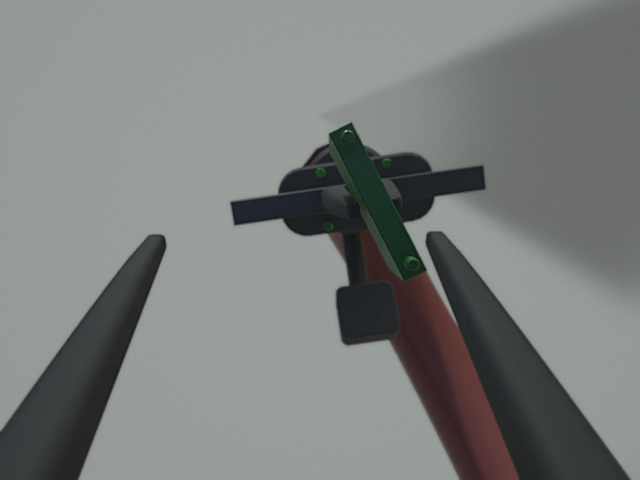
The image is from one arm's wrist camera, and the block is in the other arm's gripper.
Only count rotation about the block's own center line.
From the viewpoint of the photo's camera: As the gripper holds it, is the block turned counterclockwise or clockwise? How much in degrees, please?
Counterclockwise, 19 degrees
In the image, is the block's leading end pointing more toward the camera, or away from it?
Toward
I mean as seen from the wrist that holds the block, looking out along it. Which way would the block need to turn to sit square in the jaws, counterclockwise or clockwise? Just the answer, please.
Counterclockwise
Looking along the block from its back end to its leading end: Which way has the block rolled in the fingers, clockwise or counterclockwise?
Clockwise
